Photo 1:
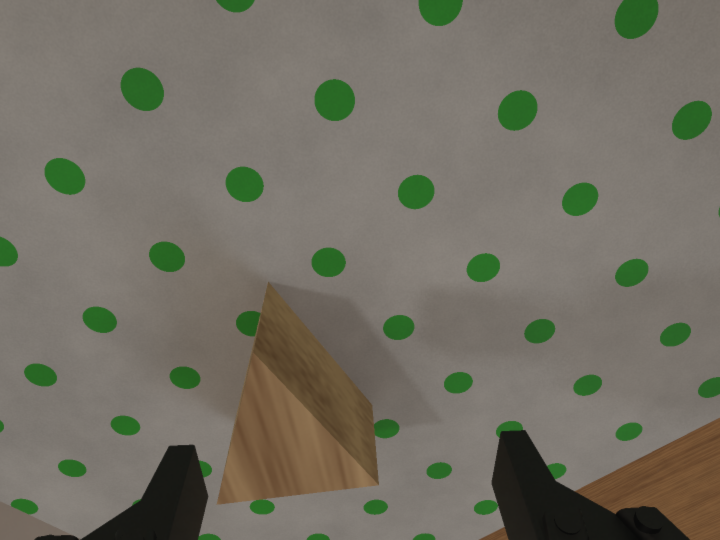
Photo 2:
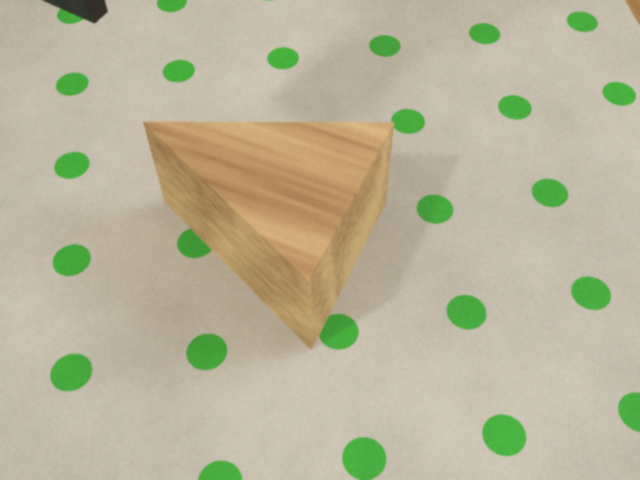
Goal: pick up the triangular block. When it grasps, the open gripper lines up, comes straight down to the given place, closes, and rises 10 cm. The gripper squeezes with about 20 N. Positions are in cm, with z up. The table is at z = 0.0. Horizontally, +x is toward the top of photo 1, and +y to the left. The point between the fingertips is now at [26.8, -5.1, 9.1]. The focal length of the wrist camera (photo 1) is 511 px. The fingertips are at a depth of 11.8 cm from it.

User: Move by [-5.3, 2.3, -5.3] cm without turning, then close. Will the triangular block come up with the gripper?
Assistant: Yes.

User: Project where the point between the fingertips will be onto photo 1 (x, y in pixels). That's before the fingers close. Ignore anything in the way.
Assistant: [284, 440]

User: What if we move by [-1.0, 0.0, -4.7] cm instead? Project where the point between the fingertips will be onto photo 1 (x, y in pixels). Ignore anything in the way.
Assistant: [346, 364]

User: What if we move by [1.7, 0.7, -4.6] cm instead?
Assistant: [321, 293]

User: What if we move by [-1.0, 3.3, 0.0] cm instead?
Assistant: [211, 498]
